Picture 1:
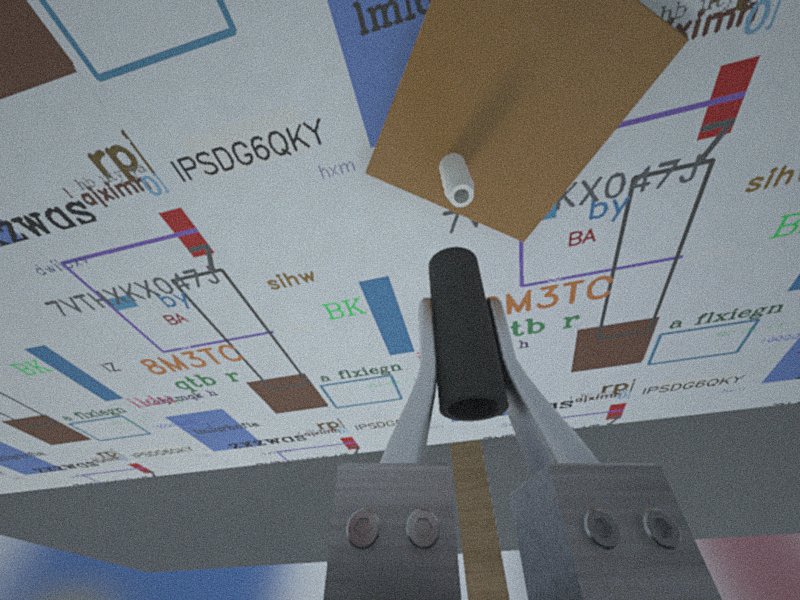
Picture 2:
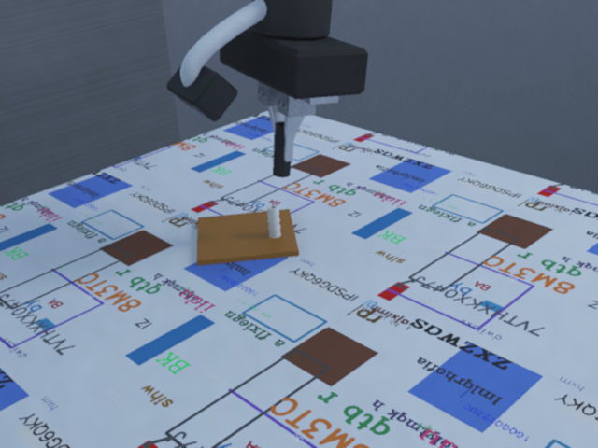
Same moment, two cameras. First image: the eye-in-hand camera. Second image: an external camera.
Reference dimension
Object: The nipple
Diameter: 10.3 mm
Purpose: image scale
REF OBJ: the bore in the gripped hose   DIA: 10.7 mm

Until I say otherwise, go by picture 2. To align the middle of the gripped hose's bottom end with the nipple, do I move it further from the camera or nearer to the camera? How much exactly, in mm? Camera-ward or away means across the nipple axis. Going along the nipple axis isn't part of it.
1.9 mm further
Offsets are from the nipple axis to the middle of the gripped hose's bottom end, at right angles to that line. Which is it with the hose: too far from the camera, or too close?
Too close to the camera, 1.9 mm.
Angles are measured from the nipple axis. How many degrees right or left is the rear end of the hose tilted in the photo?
7° right.
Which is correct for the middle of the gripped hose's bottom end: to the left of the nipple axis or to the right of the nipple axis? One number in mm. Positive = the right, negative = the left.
8.8
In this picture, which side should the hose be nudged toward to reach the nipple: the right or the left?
It should be nudged toward the left.
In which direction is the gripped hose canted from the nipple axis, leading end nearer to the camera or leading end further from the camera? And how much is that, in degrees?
4° nearer
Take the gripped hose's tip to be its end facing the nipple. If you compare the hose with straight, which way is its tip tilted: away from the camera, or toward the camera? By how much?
Toward the camera, 4 degrees
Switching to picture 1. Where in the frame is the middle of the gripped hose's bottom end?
(452,264)
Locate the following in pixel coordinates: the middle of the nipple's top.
(461,196)
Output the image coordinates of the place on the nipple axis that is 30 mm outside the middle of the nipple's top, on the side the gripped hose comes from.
(477,245)
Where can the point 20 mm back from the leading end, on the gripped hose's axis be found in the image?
(461,321)
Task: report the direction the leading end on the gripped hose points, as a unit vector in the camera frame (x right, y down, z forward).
[0.00, -0.77, 0.64]
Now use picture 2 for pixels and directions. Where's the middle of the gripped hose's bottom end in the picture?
(281,174)
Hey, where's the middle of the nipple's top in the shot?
(272,207)
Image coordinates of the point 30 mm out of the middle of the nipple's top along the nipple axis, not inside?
(270,173)
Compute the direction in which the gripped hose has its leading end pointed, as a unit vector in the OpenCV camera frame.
[-0.07, 0.92, 0.39]
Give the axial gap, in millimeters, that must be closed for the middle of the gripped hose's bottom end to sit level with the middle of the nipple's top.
29.3 mm
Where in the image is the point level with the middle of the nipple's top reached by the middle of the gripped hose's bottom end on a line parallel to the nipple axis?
(283,207)
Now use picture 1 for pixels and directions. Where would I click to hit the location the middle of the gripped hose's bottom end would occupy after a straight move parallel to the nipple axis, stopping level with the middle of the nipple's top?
(442,215)
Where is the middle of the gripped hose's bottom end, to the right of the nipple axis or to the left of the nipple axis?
left
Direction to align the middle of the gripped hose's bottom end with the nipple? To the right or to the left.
right
